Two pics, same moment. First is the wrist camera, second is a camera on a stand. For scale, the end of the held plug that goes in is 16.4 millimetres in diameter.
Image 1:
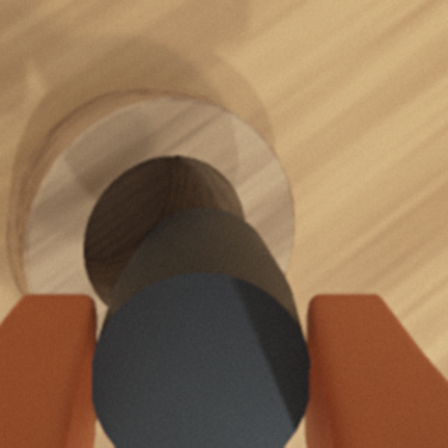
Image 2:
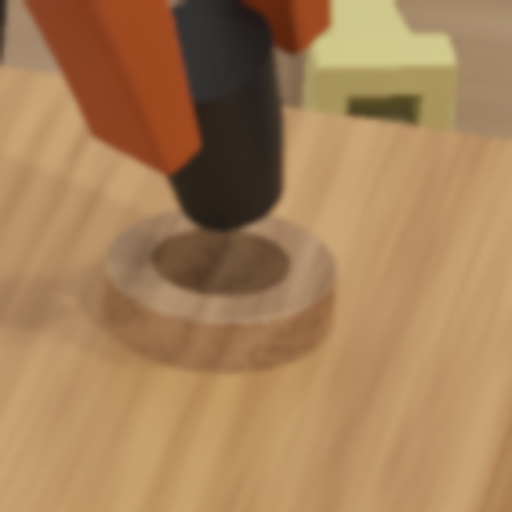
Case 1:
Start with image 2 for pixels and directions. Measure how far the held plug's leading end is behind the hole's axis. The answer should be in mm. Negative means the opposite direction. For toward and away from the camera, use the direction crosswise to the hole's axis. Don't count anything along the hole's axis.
0

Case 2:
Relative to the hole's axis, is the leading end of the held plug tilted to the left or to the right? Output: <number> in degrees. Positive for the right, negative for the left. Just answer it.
12

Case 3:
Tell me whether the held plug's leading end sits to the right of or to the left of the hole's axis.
Right

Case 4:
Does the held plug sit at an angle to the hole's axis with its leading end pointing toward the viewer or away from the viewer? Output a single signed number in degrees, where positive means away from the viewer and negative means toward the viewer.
17

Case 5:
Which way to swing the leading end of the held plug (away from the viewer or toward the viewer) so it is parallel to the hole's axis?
Toward
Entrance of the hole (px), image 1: (166, 240)
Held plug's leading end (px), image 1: (203, 275)
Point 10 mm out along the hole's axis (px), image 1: (202, 269)
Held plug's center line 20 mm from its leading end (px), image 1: (201, 361)
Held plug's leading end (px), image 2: (231, 192)
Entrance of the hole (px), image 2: (221, 261)
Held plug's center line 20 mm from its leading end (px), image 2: (204, 71)
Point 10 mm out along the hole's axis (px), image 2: (226, 188)
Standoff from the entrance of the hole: 10 mm
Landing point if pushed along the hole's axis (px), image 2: (226, 263)
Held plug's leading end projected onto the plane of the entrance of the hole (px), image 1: (168, 246)

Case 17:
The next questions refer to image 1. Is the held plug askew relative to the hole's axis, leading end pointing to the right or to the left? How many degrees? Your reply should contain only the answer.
Right, 21°

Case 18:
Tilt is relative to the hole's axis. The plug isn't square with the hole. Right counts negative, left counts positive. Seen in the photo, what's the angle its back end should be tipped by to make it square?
-21°
